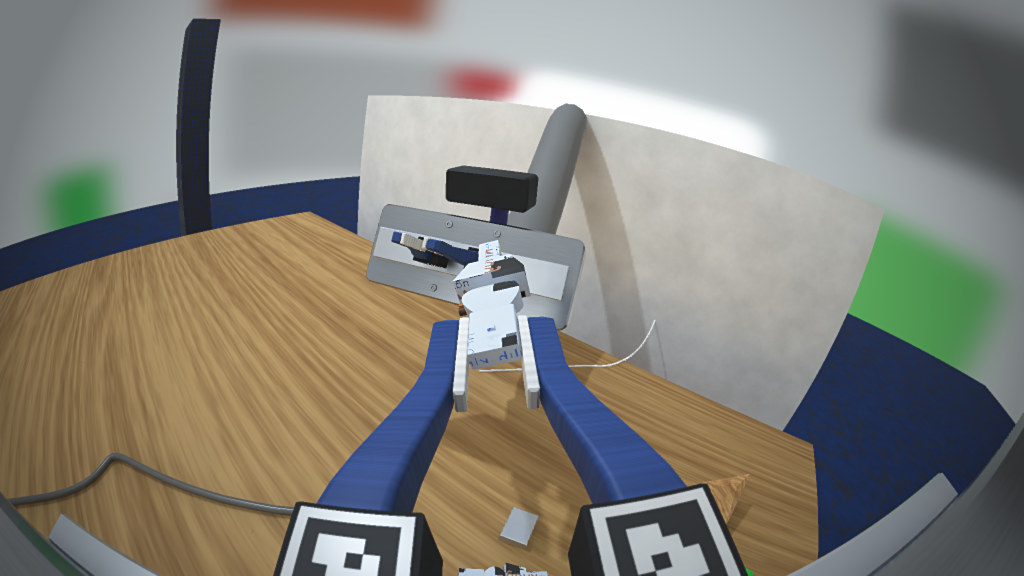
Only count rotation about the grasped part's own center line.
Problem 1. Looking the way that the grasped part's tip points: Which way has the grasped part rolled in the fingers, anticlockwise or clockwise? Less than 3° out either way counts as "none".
anticlockwise
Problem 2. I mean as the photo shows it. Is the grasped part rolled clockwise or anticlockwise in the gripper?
anticlockwise
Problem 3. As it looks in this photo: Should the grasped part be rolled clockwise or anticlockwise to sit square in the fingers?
clockwise
